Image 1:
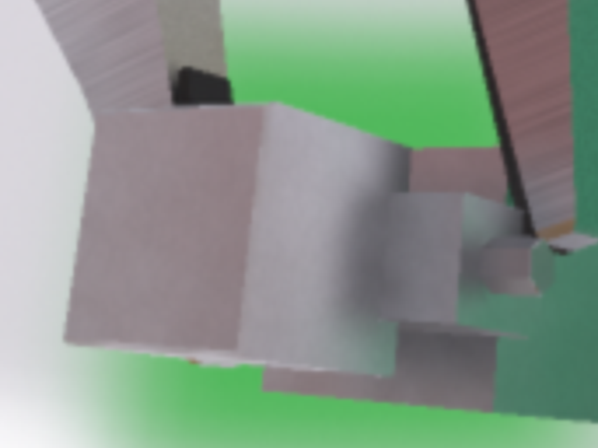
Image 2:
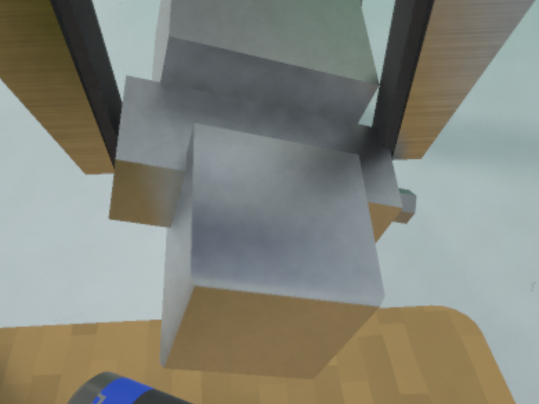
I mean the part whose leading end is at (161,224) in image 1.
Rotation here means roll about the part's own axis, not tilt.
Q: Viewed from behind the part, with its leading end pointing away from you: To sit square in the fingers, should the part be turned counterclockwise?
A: no
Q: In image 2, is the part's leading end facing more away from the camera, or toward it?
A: toward
